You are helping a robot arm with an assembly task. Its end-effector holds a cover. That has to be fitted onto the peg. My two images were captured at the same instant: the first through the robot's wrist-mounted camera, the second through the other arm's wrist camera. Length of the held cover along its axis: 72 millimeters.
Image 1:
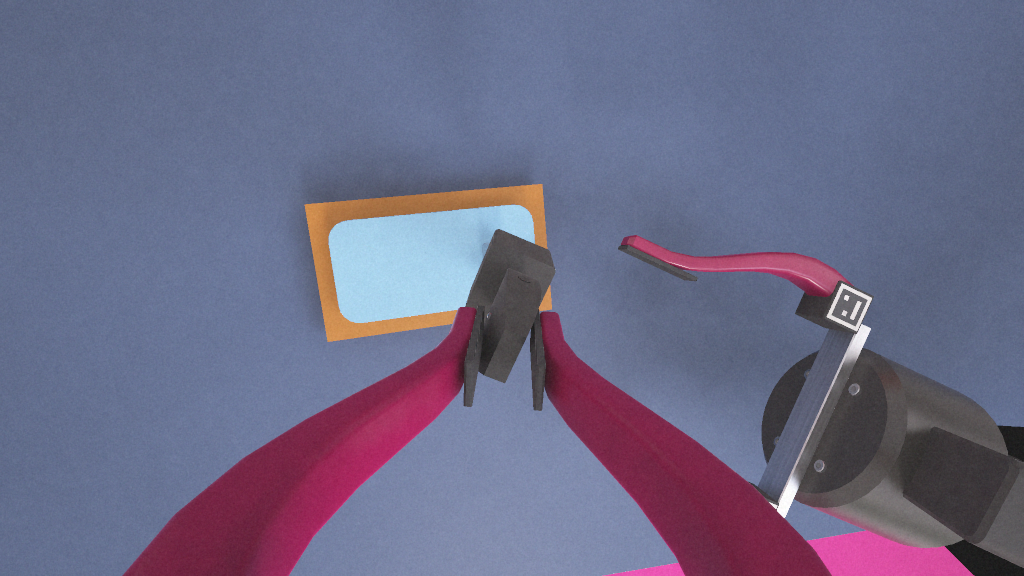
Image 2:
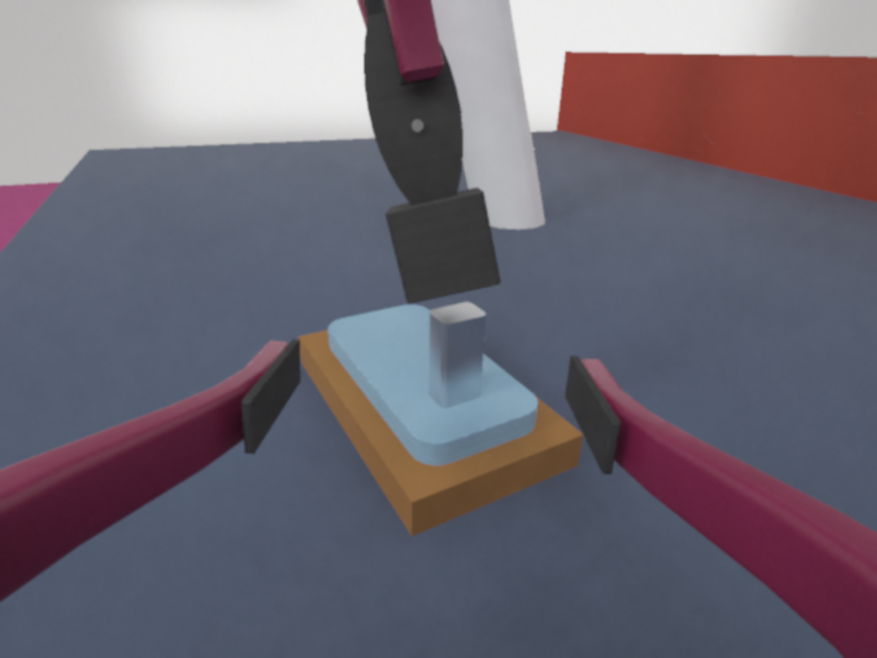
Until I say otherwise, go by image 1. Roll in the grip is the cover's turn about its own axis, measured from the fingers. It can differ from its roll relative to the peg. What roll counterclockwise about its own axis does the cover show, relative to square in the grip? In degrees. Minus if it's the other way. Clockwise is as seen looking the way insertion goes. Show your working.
Across its leading end, its midline runs from (482, 259) to (537, 282)
Square in the fingers, that would run from (480, 269) to (539, 273)
So it's rolled about 20° clockwise
Answer: -20
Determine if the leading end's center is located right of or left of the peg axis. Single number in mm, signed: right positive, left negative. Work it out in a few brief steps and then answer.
Leading end at (510, 271), peg at (509, 265)
Gap along the axis ≈ 8.5 mm
Pushed straight on, it lands at (505, 268)
Its miss has a component of 3.7 px left
Scale that way ≈ 2.49 px/mm
Offset = 3.7 / 2.49 = 1.5 mm
Answer: -1.5
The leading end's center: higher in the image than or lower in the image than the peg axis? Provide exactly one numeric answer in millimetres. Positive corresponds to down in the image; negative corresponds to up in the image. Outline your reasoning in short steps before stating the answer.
Leading end at (510, 271), peg at (509, 265)
Gap along the axis ≈ 8.5 mm
Pushed straight on, it lands at (505, 268)
Its miss has a component of 3.0 px down in the image
Scale that way ≈ 2.54 px/mm
Offset = 3.0 / 2.54 = 1.2 mm
Answer: 1.2
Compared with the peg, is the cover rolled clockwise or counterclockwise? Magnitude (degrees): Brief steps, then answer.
Across its leading end, its midline runs from (482, 259) to (537, 282)
Matched to the peg, that would run from (480, 273) to (539, 269)
So it's rolled about 28° clockwise
Answer: 28 degrees clockwise
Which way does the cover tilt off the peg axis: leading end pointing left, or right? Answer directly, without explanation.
right
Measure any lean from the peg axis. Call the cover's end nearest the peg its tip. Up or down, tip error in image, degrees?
Up 8°
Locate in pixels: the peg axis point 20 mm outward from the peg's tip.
(521, 271)
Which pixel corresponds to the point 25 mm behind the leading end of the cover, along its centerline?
(508, 292)
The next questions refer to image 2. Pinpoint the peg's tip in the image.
(457, 312)
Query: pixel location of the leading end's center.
(452, 285)
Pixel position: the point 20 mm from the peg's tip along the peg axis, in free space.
(459, 248)
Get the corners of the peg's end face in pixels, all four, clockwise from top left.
(427, 310), (469, 301), (488, 314), (444, 325)
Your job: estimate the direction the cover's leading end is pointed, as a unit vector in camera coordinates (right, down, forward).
[0.21, 0.93, 0.30]
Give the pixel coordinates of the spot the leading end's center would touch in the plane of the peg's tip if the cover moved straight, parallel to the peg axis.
(451, 311)
